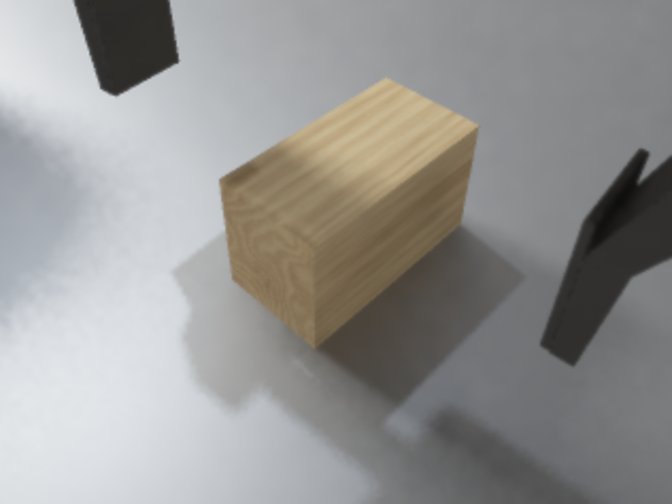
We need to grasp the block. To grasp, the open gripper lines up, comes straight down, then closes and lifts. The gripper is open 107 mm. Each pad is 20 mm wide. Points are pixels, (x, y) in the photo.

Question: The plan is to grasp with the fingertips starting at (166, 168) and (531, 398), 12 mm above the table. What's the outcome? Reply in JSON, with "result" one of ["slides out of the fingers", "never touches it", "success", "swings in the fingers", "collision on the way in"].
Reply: {"result": "success"}
